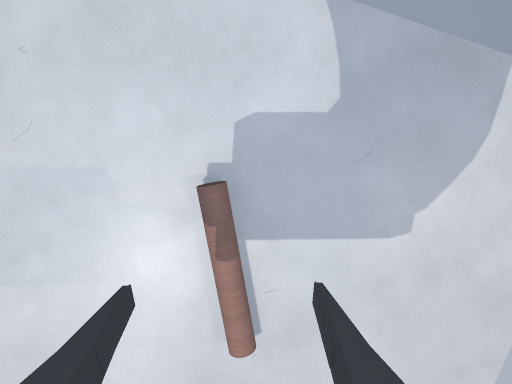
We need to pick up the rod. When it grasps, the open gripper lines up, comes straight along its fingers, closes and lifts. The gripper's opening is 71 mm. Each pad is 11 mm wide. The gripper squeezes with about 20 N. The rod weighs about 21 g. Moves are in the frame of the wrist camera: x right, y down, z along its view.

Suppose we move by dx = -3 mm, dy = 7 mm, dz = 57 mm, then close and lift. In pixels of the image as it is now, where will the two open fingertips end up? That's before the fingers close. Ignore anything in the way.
(167, 274) and (289, 272)

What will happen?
It's held firmly, and lifts cleanly.

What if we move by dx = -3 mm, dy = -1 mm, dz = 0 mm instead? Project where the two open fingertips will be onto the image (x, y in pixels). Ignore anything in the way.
(126, 291) and (306, 288)

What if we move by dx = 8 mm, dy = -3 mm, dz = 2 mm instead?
(155, 286) and (331, 284)

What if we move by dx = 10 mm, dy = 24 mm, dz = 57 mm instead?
(190, 303) and (311, 301)

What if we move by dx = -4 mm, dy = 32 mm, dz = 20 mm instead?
(143, 349) and (297, 346)

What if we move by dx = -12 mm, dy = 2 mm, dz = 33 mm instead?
(136, 275) and (277, 273)

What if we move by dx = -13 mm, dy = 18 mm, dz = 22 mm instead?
(124, 318) and (276, 315)

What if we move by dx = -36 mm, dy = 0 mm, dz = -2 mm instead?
(37, 295) and (221, 292)

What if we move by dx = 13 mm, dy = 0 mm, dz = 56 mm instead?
(195, 262) and (317, 260)
